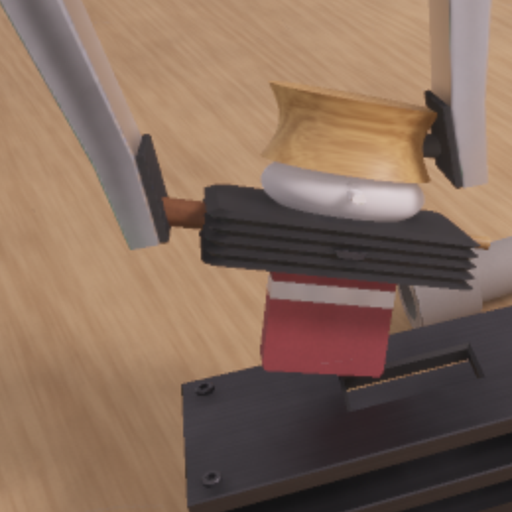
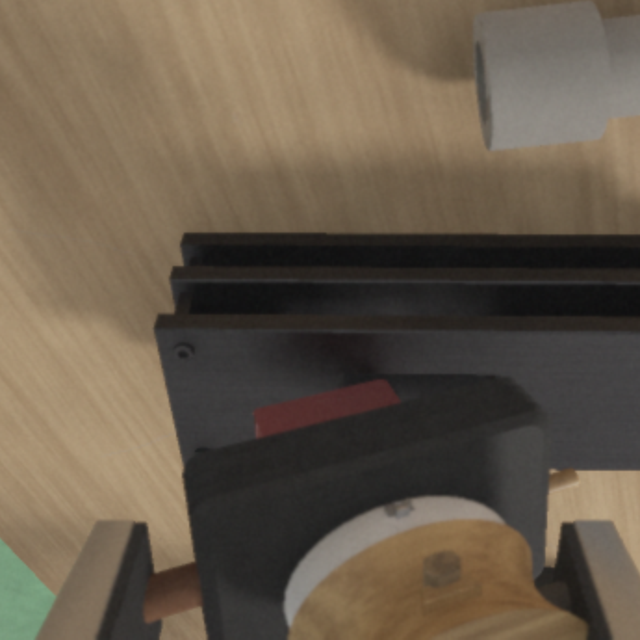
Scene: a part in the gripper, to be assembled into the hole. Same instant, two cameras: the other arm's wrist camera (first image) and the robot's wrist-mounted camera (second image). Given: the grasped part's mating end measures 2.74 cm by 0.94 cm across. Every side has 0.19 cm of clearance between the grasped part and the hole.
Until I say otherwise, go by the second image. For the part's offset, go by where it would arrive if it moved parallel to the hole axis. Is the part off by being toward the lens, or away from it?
Toward the lens, 3.7 mm.
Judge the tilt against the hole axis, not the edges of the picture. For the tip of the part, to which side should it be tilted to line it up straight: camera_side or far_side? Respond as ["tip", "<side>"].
["tip", "camera_side"]
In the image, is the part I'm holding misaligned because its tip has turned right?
No
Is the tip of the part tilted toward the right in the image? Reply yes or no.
no
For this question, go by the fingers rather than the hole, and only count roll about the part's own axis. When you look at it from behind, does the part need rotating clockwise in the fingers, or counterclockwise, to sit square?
clockwise
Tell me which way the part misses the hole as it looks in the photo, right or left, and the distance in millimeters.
Left, 19.9 millimeters
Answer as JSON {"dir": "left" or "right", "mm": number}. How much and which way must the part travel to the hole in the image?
{"dir": "right", "mm": 19.9}
